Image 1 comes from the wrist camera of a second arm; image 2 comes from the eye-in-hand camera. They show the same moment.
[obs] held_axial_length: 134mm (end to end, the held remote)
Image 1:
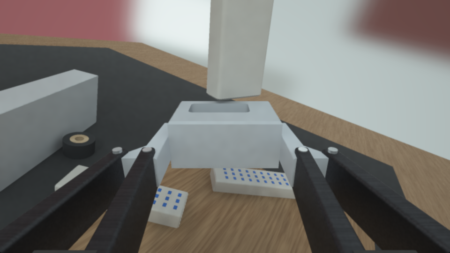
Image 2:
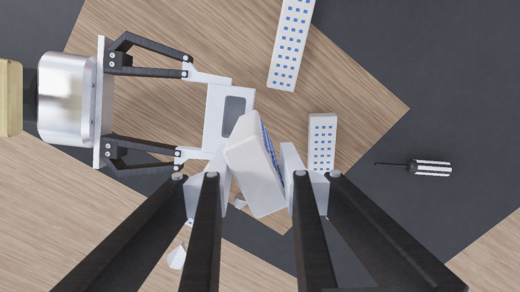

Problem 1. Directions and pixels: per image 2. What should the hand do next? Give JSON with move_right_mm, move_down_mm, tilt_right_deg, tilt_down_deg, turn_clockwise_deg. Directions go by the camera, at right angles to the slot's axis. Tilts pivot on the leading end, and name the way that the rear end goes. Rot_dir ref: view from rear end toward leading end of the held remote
{"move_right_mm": -21.3, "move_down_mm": -13.7, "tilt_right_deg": 2, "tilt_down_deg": -4, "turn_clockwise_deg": 32}
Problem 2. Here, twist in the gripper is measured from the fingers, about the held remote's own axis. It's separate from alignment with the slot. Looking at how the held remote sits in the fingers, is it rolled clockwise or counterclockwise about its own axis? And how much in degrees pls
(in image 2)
Counterclockwise, 24°
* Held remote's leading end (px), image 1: (233,95)
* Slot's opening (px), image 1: (219,107)
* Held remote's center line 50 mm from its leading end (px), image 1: (240,25)
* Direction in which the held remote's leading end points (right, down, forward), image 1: [-0.08, 0.91, 0.40]
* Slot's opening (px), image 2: (233,117)
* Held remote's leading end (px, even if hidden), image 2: (255,131)
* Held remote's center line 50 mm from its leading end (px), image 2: (256,142)
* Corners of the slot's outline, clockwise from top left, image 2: (225,94), (246,97), (241,139), (220,137)
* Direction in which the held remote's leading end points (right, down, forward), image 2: [-0.02, -0.22, 0.97]
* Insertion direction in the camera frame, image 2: [-0.05, -0.15, 0.99]
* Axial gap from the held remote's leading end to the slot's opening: 0.30 cm
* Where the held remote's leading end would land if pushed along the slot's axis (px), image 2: (255,131)
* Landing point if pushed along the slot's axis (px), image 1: (233,98)
